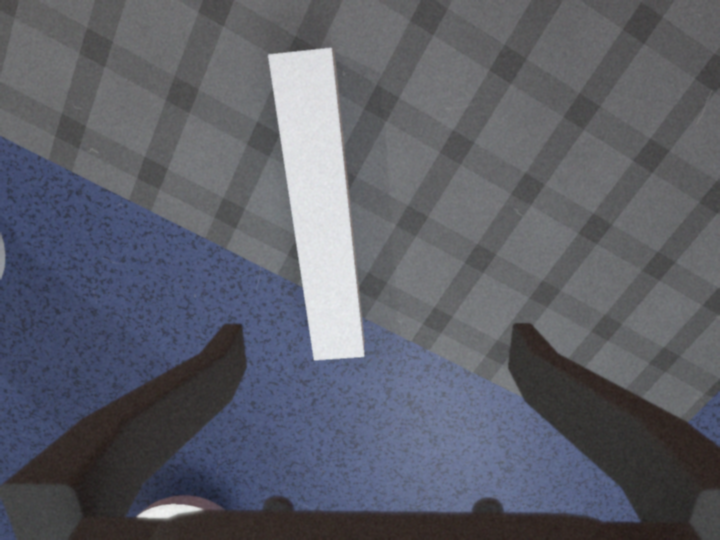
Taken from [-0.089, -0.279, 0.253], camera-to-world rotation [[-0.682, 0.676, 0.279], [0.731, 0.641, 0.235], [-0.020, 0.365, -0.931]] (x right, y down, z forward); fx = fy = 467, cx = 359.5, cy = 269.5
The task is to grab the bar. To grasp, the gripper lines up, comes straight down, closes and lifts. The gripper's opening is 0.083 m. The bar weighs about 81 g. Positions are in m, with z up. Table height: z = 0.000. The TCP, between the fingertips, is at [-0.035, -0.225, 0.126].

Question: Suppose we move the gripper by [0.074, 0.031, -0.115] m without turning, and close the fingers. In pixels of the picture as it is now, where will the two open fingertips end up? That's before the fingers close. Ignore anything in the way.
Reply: [257, 355] and [395, 355]

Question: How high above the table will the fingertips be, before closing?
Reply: 0.010 m

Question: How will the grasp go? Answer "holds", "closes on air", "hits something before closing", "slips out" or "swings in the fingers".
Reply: holds
